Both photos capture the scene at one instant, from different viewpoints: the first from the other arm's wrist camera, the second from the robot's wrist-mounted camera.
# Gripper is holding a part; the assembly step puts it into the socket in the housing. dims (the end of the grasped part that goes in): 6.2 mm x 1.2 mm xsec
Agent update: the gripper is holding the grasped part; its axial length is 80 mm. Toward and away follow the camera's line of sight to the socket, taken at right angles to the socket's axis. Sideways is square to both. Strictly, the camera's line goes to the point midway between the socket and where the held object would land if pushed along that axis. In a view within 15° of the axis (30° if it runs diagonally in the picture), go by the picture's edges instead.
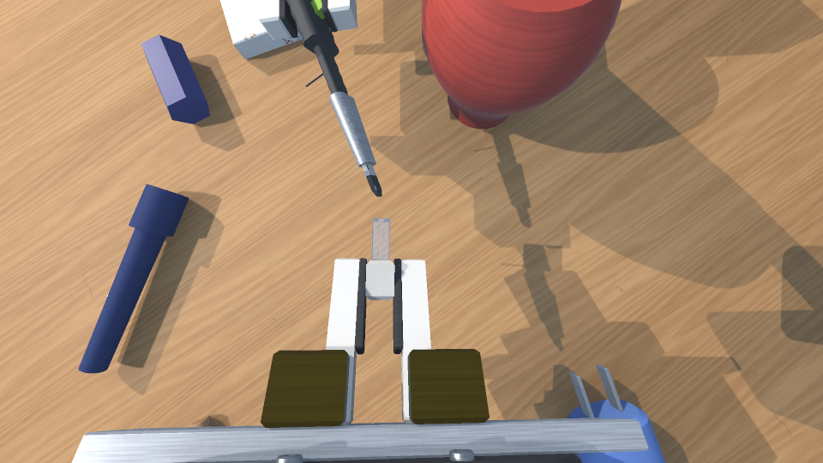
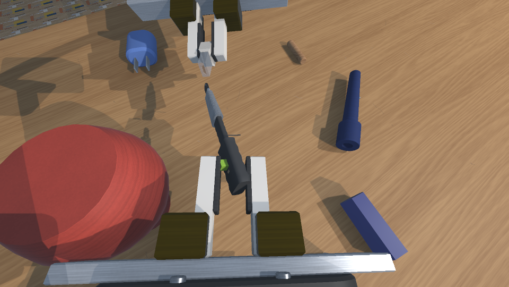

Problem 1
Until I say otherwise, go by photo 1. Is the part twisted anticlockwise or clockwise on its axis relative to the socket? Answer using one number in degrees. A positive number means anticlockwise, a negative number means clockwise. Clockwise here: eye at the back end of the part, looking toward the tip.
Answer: -28

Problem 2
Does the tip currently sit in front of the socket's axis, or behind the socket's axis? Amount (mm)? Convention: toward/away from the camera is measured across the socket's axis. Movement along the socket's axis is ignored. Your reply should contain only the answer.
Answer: behind, 5.6 mm

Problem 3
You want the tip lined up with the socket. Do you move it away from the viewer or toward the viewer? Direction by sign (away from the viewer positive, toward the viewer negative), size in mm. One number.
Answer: -5.6

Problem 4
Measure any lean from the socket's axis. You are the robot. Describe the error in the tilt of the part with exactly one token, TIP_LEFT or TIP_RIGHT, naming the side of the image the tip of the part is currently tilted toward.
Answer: TIP_RIGHT

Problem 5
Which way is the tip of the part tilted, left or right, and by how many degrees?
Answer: Right, 22 degrees

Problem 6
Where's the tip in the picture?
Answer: [379, 196]

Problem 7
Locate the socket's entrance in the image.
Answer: [381, 220]

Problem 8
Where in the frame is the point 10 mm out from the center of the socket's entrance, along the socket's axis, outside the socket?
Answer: [381, 188]

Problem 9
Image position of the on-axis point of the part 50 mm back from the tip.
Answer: [326, 59]

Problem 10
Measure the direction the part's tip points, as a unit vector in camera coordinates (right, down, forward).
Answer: [0.36, 0.93, -0.03]

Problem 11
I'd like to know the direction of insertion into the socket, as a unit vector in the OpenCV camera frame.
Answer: [-0.01, 1.00, -0.07]

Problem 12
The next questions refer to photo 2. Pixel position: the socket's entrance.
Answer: [203, 70]

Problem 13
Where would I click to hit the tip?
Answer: [205, 84]

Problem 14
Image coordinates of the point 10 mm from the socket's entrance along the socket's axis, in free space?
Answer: [201, 79]

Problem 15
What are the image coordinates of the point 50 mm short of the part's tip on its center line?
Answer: [224, 139]

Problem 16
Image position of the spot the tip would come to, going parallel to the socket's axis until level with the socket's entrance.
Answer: [207, 76]

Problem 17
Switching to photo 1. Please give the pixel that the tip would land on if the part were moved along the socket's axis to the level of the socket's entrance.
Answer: [379, 221]

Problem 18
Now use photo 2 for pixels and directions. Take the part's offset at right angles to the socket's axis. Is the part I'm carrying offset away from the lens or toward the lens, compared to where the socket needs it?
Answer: It's offset away from the lens.

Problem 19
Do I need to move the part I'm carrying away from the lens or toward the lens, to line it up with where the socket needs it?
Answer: I need to move it toward the lens.

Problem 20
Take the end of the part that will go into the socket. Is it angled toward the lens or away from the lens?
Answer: Away from the lens

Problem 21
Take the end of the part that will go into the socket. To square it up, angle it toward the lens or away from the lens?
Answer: Toward the lens
